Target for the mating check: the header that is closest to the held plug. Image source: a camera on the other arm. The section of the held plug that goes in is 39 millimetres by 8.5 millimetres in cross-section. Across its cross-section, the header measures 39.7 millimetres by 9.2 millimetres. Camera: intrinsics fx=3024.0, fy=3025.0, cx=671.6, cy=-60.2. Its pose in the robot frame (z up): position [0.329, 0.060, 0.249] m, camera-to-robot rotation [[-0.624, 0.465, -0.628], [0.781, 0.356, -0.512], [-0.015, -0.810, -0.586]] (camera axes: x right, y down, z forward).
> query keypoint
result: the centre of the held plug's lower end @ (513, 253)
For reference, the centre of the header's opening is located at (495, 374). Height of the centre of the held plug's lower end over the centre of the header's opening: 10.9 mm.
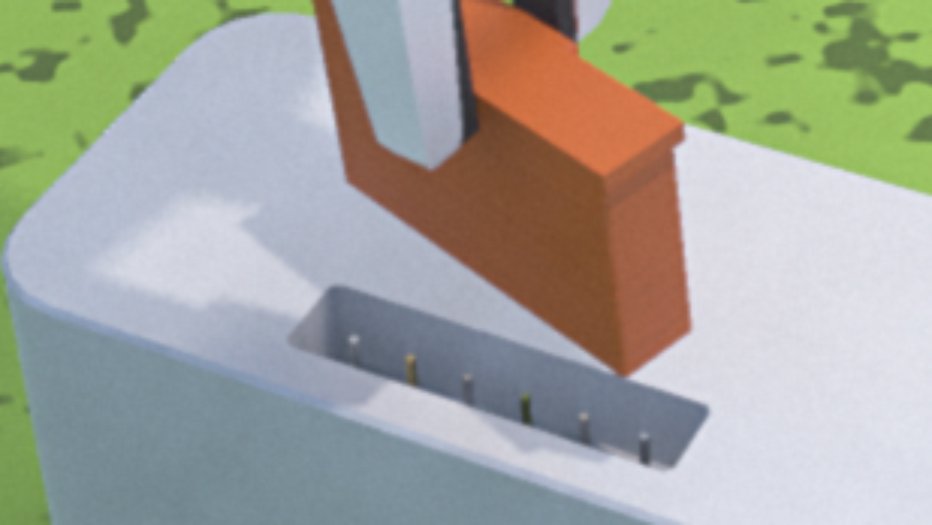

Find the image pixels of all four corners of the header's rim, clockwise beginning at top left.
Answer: (333, 281), (714, 406), (670, 475), (281, 343)
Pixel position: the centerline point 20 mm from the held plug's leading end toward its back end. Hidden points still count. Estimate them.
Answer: (488, 81)
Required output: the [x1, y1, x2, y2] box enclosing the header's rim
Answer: [281, 281, 714, 475]
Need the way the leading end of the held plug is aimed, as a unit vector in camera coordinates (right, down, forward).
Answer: [0.08, 0.80, 0.60]
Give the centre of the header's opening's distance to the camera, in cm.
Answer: 27.8 cm
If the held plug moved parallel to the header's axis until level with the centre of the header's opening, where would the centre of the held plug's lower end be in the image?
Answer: (518, 342)
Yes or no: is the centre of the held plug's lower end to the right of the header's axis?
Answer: yes
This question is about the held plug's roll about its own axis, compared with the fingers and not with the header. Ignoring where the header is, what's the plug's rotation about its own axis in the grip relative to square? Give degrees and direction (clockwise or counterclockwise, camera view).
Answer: 10° clockwise
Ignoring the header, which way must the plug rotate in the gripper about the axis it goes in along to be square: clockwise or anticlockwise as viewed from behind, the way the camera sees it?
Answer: anticlockwise
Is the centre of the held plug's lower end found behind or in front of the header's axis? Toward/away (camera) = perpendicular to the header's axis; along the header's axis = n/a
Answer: behind
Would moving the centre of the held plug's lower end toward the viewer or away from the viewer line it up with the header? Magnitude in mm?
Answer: toward, 4.0 mm
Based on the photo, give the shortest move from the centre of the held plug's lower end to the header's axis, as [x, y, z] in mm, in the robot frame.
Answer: [4.5, 1.1, 0.0]
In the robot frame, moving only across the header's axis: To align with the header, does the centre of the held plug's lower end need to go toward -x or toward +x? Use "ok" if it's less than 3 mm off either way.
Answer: +x
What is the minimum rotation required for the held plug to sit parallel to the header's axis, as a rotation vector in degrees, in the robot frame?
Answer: [-2, -3, 0]
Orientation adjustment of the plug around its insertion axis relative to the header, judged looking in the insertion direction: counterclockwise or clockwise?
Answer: counterclockwise
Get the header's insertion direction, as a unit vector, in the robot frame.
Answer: [0.00, 0.00, -1.00]
